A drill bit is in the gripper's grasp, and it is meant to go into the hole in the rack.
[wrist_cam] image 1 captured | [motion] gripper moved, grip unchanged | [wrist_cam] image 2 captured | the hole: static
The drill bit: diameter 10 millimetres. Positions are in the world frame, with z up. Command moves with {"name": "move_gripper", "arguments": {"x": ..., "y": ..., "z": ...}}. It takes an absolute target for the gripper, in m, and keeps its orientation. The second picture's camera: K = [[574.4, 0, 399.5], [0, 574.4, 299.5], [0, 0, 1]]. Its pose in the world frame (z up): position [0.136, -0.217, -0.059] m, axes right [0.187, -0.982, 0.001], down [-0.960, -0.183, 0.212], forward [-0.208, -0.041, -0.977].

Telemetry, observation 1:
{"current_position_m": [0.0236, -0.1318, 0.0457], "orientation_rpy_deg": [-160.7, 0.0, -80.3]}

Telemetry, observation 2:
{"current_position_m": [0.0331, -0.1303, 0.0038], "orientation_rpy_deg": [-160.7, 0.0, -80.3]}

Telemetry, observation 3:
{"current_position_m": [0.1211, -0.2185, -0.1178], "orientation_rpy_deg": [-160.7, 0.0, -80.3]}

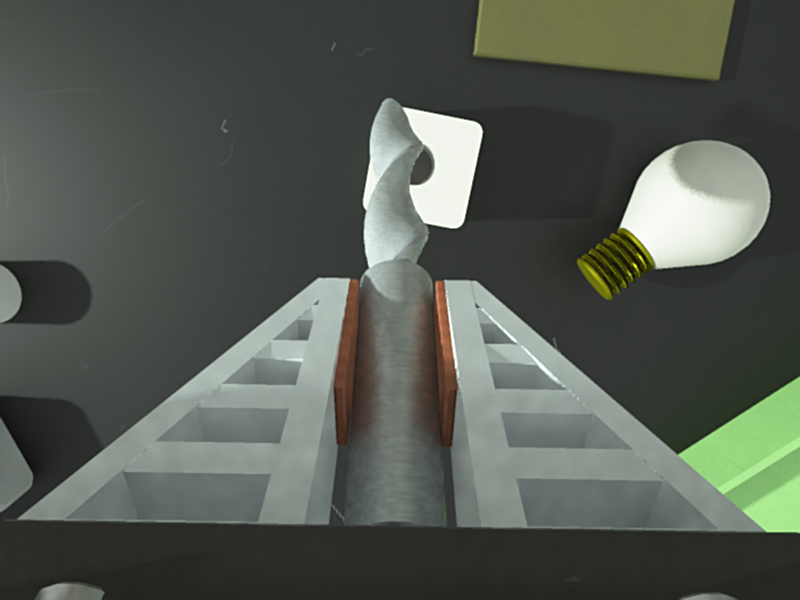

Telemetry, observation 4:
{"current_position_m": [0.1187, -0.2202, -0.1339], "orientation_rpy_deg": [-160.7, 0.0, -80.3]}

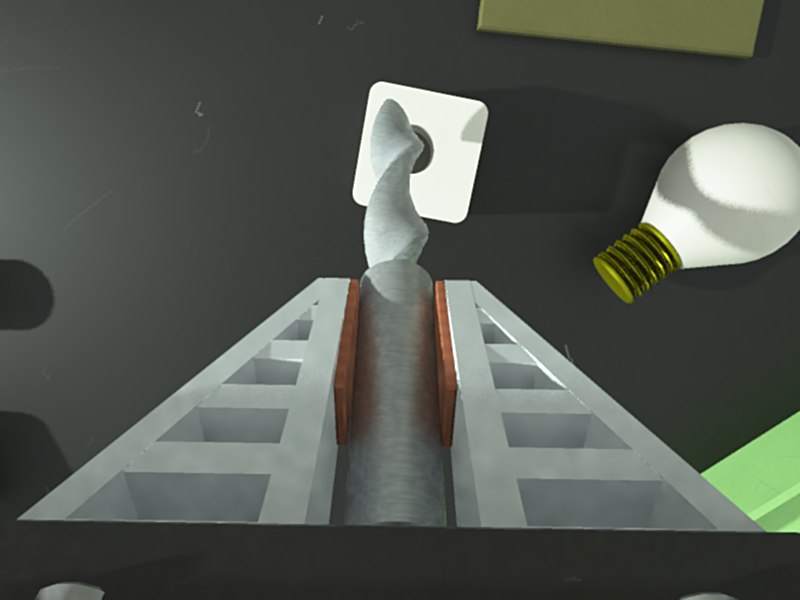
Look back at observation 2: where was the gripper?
[0.0331, -0.1303, 0.0038]
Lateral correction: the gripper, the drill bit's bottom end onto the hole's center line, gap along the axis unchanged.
{"name": "move_gripper", "arguments": {"x": 0.1144, "y": -0.2241, "z": -0.1339}}
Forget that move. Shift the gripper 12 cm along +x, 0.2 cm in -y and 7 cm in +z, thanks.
{"name": "move_gripper", "arguments": {"x": 0.2387, "y": -0.2222, "z": -0.0639}}
